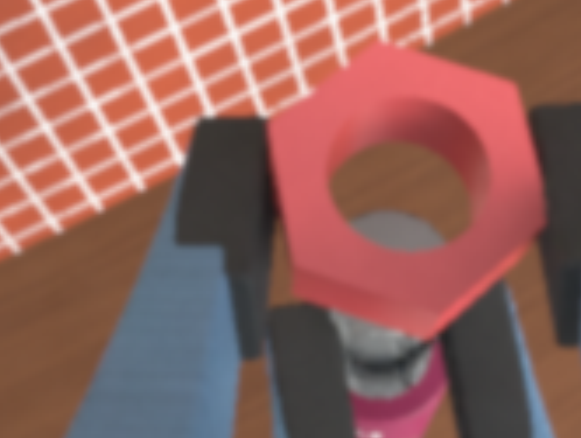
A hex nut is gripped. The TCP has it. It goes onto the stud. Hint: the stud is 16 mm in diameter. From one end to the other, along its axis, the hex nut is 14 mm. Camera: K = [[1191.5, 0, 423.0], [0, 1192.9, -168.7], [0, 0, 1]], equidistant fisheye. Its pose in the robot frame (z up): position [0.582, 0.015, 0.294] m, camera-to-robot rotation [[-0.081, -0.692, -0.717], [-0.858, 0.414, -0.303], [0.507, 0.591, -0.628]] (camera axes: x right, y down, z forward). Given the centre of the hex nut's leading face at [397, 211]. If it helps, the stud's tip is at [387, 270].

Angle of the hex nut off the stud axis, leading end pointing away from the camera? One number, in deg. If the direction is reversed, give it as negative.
0.0
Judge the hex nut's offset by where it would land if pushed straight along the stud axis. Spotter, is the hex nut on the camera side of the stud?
No
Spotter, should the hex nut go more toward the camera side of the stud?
Yes
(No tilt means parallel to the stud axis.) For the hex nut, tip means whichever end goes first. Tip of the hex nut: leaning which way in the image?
Left
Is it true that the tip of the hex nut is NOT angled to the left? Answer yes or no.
no
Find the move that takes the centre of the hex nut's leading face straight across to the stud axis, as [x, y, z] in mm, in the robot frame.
[-0.5, 2.7, 3.0]
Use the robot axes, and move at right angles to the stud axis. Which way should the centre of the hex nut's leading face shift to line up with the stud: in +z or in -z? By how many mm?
3.0 mm +z
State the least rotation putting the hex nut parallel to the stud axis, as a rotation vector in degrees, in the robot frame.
[0, 2, 2]
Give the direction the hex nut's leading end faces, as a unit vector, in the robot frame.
[-0.97, 0.08, -0.23]
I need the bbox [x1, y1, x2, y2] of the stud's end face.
[325, 212, 449, 330]
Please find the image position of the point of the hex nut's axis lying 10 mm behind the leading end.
[405, 183]
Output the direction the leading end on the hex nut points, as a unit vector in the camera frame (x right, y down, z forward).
[-0.11, 0.57, 0.81]
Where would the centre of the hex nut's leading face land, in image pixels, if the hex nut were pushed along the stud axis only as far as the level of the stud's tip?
[393, 238]
